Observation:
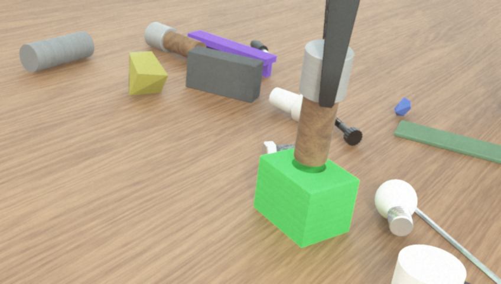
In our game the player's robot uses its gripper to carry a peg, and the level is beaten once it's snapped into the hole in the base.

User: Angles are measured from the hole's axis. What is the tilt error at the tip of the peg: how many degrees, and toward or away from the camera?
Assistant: 8° away from the camera
